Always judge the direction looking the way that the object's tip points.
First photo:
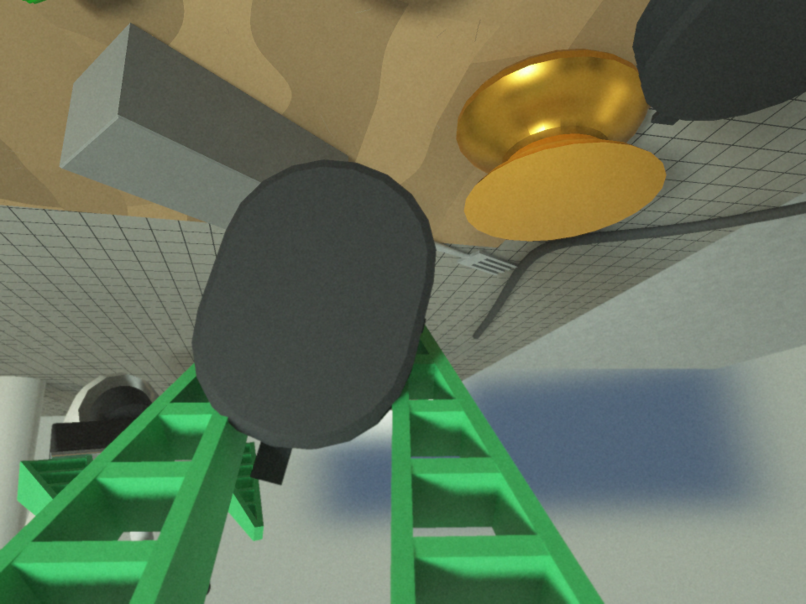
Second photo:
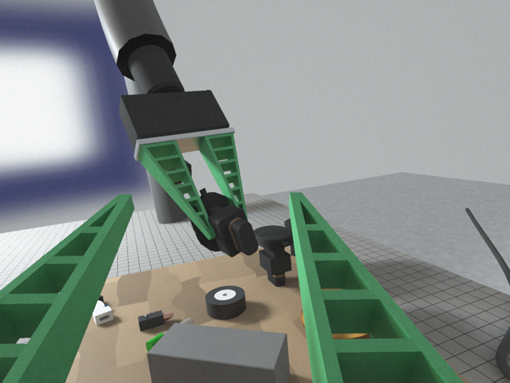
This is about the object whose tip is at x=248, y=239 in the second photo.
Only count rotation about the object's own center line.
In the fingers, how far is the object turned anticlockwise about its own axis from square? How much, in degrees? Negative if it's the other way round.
-15
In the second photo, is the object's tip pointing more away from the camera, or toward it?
toward
